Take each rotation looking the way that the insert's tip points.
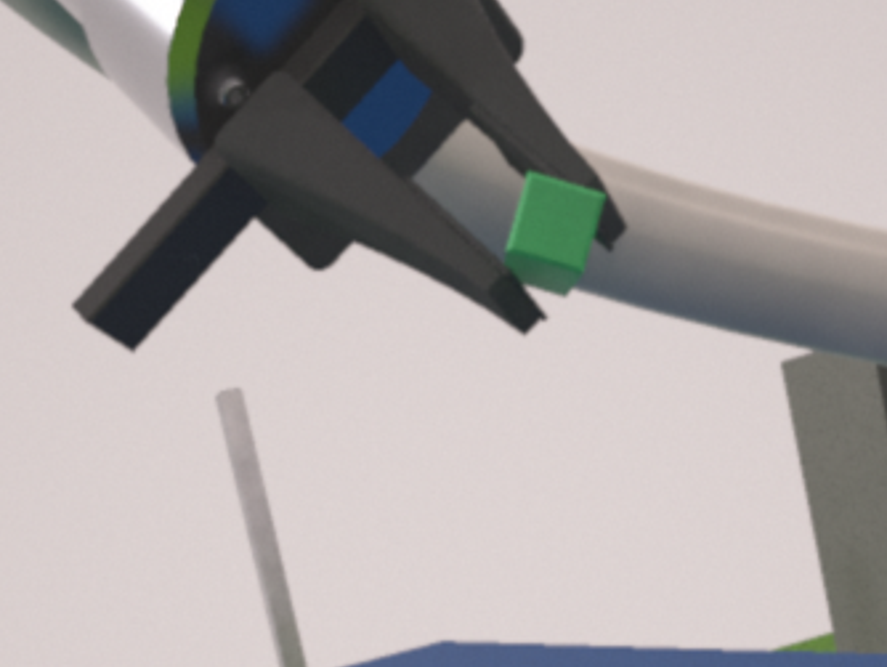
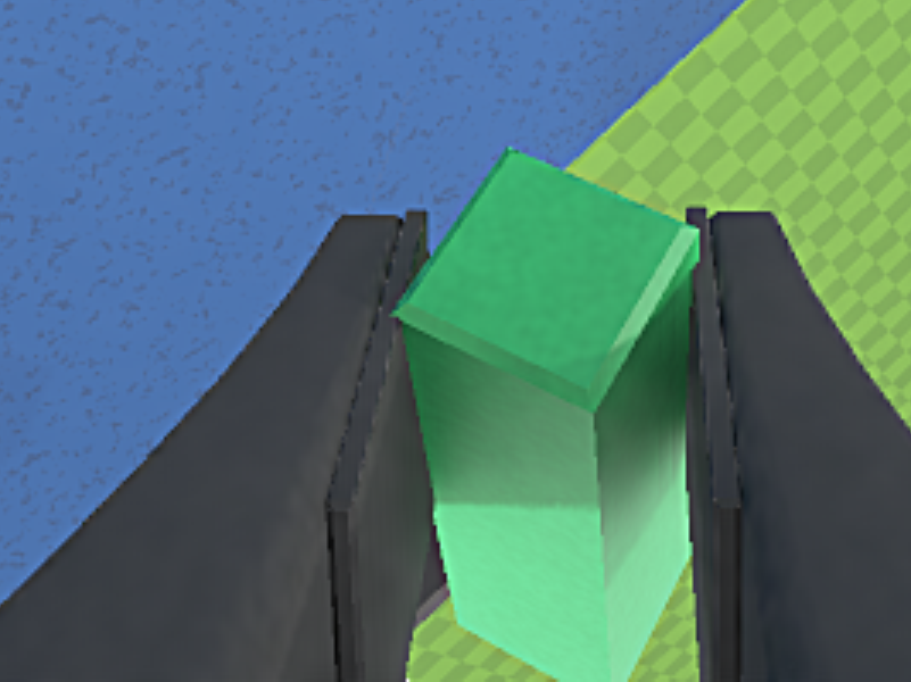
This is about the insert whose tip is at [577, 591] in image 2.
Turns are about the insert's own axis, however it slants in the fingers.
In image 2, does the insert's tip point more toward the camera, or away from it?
Away

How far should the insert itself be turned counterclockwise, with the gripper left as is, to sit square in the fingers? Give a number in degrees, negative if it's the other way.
+28

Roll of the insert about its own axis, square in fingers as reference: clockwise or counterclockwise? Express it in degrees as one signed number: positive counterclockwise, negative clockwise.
-28
